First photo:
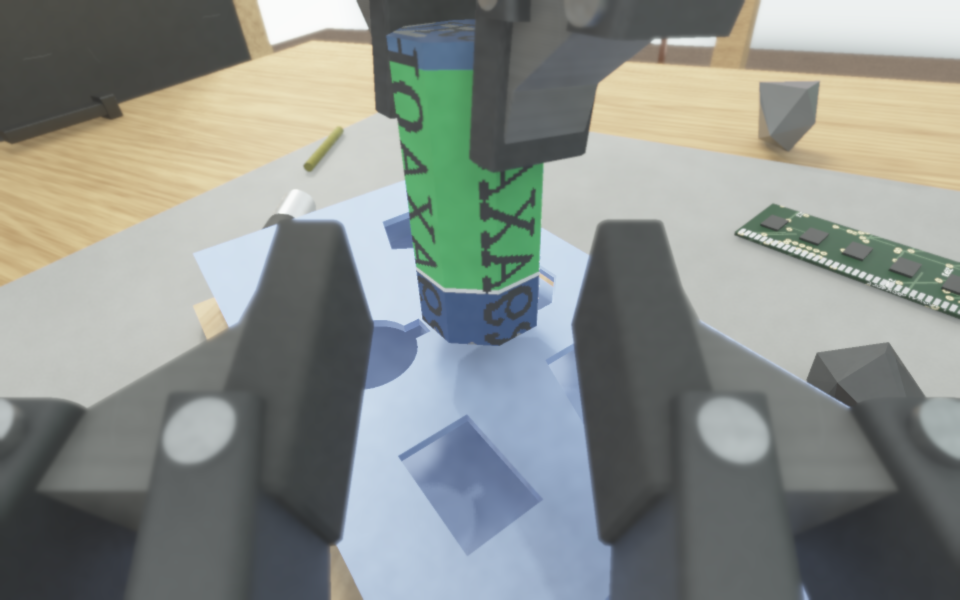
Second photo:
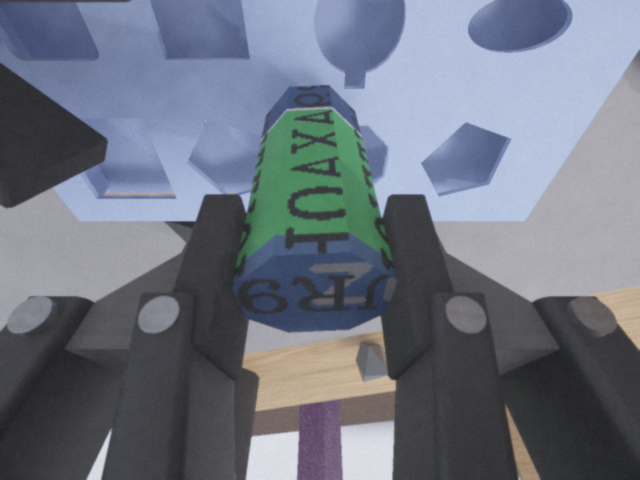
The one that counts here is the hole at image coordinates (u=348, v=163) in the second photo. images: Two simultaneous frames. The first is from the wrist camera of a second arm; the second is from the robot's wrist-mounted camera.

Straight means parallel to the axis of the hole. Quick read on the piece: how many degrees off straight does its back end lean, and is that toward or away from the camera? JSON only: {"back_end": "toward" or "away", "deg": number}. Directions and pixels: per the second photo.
{"back_end": "away", "deg": 3}

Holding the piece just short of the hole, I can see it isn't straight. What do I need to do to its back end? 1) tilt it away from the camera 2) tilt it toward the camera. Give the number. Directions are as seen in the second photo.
2

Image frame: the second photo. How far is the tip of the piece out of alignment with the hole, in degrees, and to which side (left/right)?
2 degrees, left

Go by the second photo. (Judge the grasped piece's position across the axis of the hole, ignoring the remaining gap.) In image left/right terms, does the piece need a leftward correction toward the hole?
No

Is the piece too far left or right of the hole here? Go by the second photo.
left

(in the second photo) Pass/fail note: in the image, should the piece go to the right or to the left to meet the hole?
To the right

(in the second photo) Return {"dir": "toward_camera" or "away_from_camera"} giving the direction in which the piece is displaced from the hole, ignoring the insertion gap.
{"dir": "toward_camera"}

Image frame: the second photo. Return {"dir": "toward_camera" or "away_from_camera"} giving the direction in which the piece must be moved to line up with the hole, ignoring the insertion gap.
{"dir": "away_from_camera"}

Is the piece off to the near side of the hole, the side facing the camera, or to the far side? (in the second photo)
near
